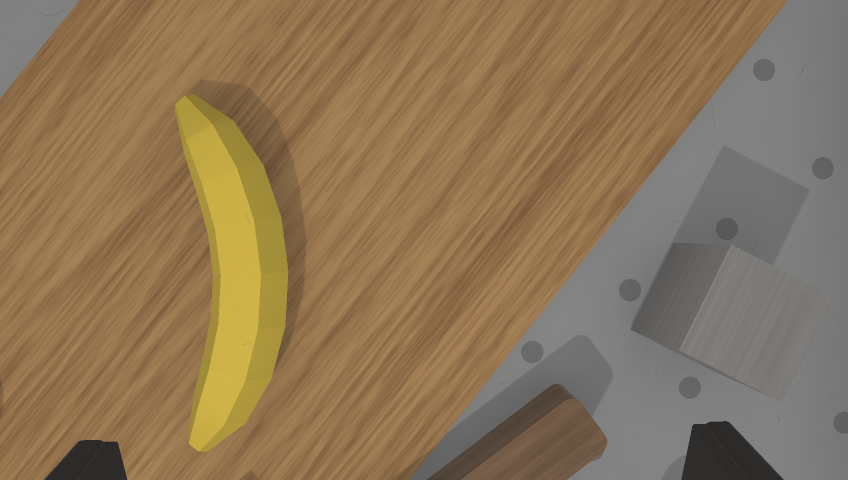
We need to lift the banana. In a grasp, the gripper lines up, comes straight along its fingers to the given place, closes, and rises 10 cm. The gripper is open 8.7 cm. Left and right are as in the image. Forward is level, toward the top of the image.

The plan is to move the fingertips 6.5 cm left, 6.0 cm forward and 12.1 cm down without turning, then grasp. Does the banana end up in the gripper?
No

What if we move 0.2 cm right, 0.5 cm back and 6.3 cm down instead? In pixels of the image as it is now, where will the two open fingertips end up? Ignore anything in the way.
[255, 396] and [573, 387]
